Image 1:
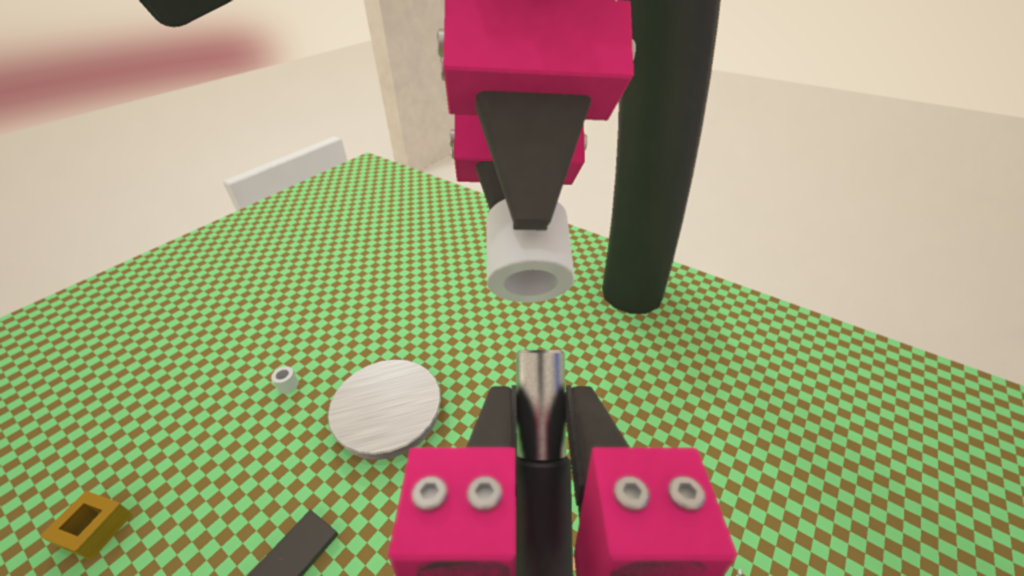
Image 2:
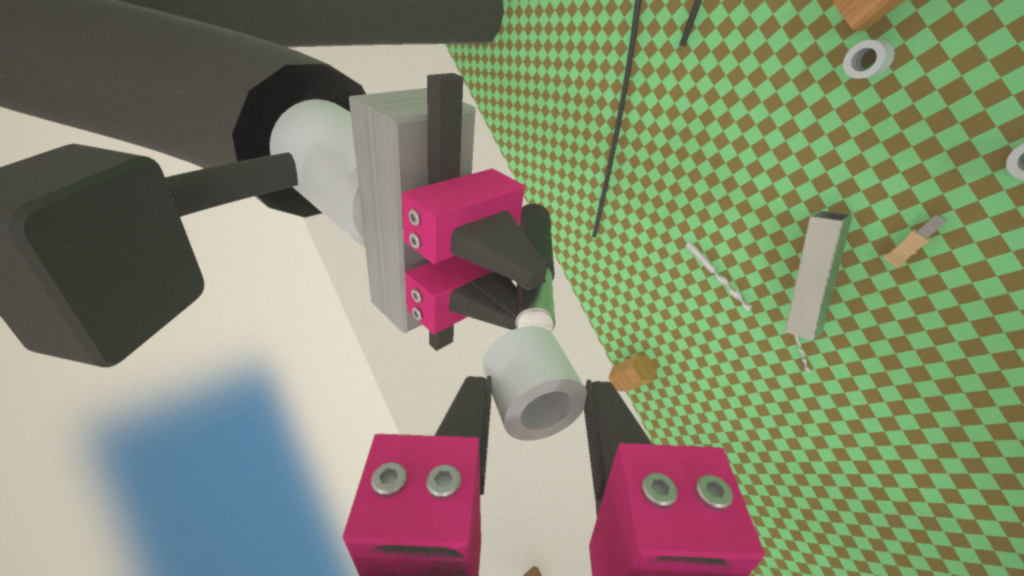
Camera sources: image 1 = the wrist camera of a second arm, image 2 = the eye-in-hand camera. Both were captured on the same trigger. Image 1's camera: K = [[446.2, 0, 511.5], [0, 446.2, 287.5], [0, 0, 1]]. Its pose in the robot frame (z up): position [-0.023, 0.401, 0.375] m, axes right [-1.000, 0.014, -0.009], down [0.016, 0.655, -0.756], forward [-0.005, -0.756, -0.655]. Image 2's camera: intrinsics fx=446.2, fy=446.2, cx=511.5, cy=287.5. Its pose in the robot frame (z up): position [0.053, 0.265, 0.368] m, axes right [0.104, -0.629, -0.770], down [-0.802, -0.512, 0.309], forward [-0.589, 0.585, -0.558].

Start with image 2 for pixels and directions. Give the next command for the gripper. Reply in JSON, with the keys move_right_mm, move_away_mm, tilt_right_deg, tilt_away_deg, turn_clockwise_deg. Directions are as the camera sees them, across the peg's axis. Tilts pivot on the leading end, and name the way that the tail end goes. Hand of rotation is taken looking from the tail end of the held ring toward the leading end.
{"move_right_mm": 4.2, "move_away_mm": 2.9, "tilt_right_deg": -20, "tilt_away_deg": 0, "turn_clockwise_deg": 0}
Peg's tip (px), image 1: [540, 350]
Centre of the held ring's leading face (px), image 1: [530, 283]
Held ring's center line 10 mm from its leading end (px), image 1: [528, 247]
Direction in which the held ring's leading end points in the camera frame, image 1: [0.04, 0.88, -0.47]
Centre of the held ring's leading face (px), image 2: [520, 356]
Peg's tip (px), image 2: [535, 324]
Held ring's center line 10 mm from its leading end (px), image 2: [534, 384]
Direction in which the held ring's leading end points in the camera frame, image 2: [-0.32, -0.57, 0.76]
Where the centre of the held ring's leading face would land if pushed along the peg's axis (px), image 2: [520, 317]
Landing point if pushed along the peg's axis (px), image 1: [531, 349]
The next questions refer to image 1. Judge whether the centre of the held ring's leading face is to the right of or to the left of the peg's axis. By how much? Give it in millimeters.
2 mm left
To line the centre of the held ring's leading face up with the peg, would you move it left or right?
Right
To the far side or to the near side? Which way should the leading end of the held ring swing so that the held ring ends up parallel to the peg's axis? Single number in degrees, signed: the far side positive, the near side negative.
20
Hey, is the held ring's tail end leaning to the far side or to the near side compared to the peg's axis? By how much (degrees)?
20° to the far side
